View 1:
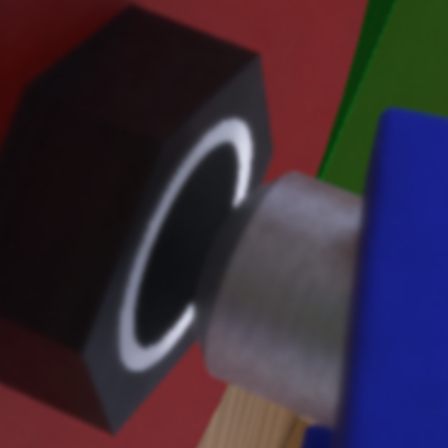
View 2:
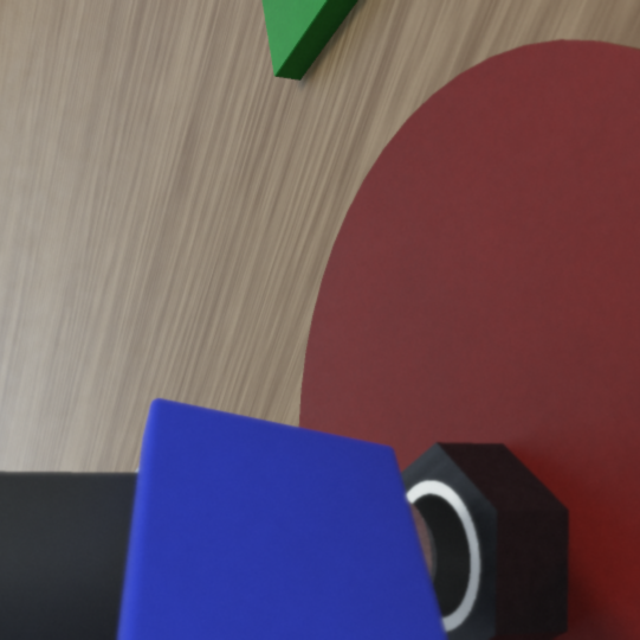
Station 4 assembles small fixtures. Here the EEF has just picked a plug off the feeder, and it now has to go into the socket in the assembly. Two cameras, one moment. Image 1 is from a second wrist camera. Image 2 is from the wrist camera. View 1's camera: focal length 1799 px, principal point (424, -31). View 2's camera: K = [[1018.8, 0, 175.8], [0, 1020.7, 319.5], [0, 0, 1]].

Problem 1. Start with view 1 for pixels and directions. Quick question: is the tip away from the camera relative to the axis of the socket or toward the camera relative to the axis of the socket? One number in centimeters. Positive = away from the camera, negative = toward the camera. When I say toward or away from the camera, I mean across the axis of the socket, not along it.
0.01

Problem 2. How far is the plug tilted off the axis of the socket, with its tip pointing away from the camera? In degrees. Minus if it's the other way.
0
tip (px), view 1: (228, 261)
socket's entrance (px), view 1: (187, 244)
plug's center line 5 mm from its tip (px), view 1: (312, 296)
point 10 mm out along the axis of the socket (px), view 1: (355, 315)
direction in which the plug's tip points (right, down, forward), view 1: [-0.91, -0.33, 0.23]
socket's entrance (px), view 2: (433, 555)
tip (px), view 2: (412, 555)
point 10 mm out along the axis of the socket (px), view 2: (343, 557)
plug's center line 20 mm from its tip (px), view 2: (221, 559)
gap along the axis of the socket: 0.24 cm
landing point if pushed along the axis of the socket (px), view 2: (433, 554)
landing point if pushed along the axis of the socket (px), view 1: (188, 244)
